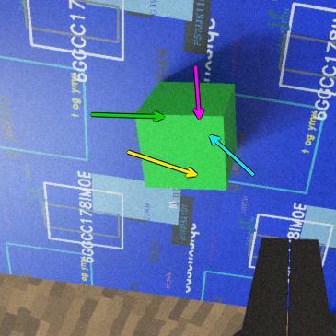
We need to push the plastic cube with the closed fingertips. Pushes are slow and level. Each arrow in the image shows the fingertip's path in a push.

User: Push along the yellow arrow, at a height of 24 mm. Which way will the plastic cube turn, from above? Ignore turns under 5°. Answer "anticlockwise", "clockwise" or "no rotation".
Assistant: anticlockwise
